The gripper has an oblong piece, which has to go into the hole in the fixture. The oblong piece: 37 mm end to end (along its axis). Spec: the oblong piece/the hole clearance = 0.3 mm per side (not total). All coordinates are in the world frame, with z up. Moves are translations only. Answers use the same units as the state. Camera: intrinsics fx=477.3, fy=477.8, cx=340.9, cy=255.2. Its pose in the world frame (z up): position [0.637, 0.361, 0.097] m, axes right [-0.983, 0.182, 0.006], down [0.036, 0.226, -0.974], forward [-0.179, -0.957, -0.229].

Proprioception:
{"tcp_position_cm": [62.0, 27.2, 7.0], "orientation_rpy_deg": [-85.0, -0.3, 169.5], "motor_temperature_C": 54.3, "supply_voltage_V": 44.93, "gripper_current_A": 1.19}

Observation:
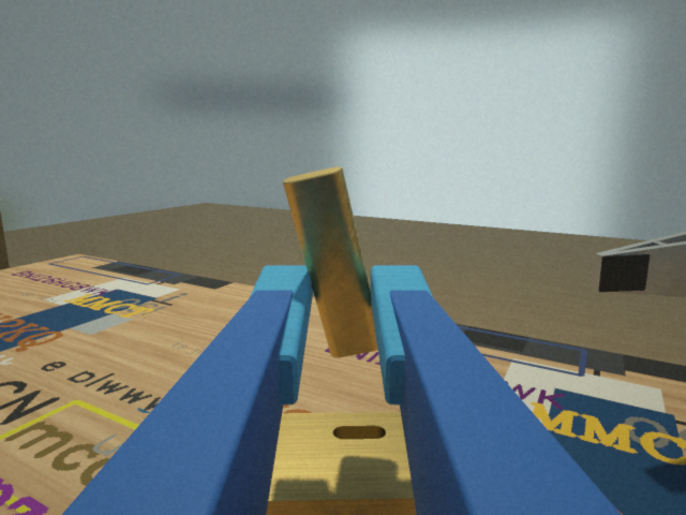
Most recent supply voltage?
44.93 V

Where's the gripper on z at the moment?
7.0

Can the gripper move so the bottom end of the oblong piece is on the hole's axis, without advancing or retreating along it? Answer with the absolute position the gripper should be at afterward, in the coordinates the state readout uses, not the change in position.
[61.9, 27.2, 7.0]
